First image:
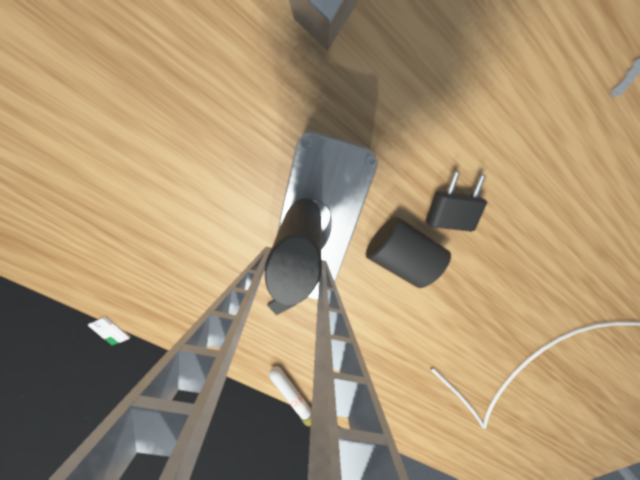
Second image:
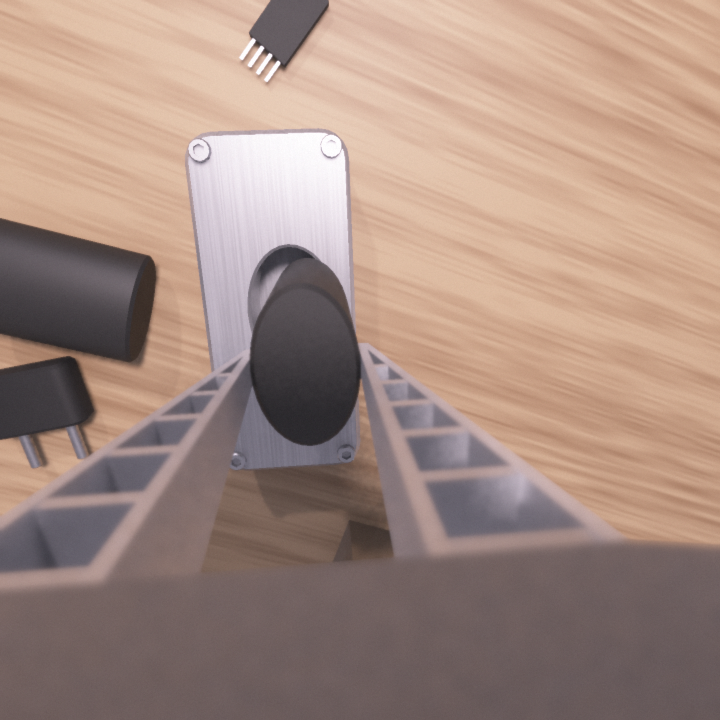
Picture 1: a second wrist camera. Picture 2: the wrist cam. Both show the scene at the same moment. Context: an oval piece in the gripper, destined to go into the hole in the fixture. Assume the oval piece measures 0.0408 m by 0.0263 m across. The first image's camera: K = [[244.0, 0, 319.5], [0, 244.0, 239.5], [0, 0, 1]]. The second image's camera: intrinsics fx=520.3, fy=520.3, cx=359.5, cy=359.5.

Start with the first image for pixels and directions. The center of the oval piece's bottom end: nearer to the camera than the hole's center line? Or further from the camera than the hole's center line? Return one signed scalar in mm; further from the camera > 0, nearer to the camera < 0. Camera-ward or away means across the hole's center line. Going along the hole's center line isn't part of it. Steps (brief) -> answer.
The first image: leading end at (301, 226), hole at (309, 230)
The second image: leading end at (310, 318), hole at (293, 311)
Let g be the gap along the axis, d the offset away from the first image's camera, and s the offset to the right in the first image
s ≈ -5.5 mm
In the first image it looks -1.9 mm out along the axis: 0.41 g + 0.91 d + 0.04 s = -1.9
In the second image it looks 0.8 mm out along the axis: 0.21 g - 0.89 d + 0.39 s = 0.8
Solving: g = 2.1 mm, d = -2.8 mm
=> -2.8
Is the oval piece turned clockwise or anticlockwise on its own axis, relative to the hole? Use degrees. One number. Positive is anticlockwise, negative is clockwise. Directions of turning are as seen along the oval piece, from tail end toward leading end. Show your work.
Across its leading end, its midline runs from (284, 222) to (318, 231)
Matched to the hole, that would run from (284, 222) to (318, 231)
So it's rolled about 0°
=> 0
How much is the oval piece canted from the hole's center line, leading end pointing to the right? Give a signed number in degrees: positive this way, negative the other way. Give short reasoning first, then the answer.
Leading end at (301, 226)
50 mm back along its center line: (293, 267)
If it were straight, that would be at (293, 267)
The difference has a component of 0.0 px to the right
At about 2.07 px/mm, that's 0.0 / 2.07 = 0.0 mm
Its tail end leans asin(0.0 / 50) = 0° that way
=> 0
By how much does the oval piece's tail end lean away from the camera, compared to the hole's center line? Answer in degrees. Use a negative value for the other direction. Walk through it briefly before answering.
If it were straight, the oval piece would be seen about 24° from end-on
It's seen about 24° from end-on
Its tail end leans 24 - 24 = 0°
=> 0
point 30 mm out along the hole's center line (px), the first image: (306, 252)
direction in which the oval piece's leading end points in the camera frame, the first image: [0.01, -0.45, 0.89]
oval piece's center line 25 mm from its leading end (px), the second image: (308, 337)
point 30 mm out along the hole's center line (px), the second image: (287, 333)
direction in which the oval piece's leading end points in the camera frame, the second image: [-0.07, -0.29, 0.95]
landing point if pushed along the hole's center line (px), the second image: (310, 317)
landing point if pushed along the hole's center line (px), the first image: (301, 225)
